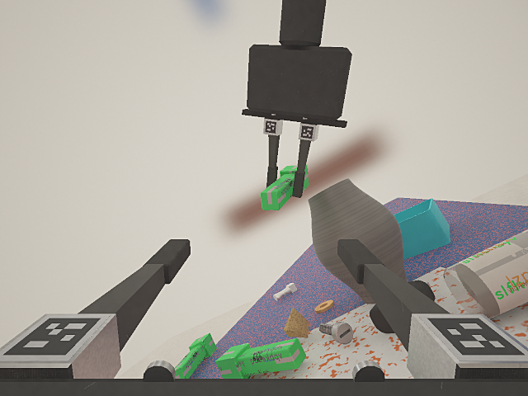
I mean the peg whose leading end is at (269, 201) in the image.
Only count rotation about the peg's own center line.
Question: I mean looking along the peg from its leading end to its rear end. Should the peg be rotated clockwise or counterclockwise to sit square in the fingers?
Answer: clockwise
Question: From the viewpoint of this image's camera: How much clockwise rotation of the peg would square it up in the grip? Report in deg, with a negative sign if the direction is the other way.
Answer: 13
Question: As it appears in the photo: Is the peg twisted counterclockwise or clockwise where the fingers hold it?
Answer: counterclockwise
